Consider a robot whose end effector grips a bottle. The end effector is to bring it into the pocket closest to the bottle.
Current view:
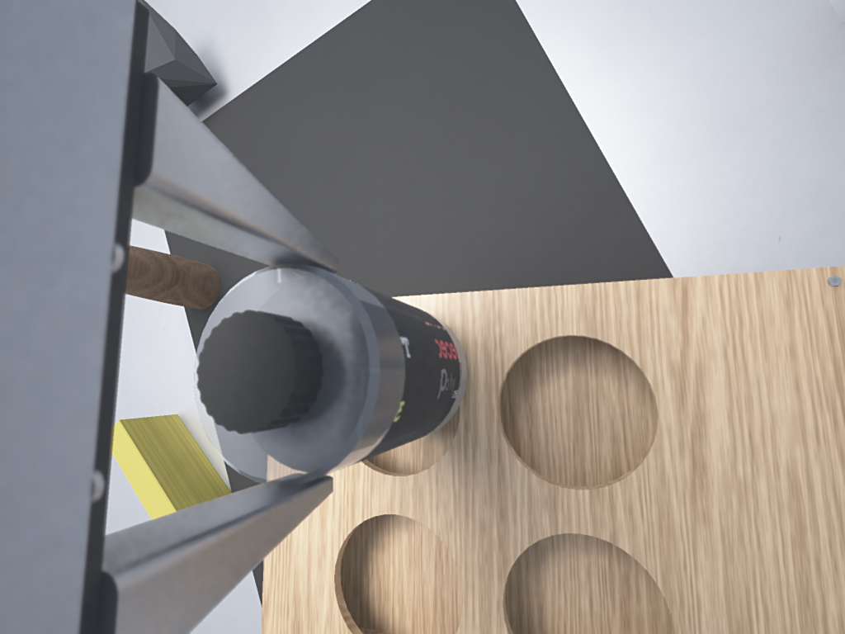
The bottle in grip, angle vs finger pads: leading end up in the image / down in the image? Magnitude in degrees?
0°
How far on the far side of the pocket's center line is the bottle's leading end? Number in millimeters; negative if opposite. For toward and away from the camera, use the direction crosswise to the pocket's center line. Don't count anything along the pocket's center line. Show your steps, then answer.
Leading end at (405, 372), pocket at (395, 407)
Gap along the axis ≈ 1.1 mm
Pushed straight in, it lands at (405, 372)
Its miss has a component of 12.8 px toward the camera
Scale that way ≈ 1.93 px/mm
Offset = 12.8 / 1.93 = 6.6 mm
So: -6.6
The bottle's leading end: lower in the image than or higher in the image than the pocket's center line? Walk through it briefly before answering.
Leading end at (405, 372), pocket at (395, 407)
Gap along the axis ≈ 1.1 mm
Pushed straight in, it lands at (405, 372)
Its miss has a component of 33.7 px up in the image
Scale that way ≈ 2.11 px/mm
Offset = 33.7 / 2.11 = 16.0 mm
So: Higher
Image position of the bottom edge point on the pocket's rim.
(400, 476)
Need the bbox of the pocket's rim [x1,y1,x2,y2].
[337, 341, 459, 476]
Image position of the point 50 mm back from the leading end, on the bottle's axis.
(355, 372)
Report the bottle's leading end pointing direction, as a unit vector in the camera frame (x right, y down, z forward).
[0.33, 0.12, 0.93]
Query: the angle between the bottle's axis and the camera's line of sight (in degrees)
22°
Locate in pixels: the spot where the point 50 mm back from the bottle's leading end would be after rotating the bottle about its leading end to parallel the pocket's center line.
(355, 372)
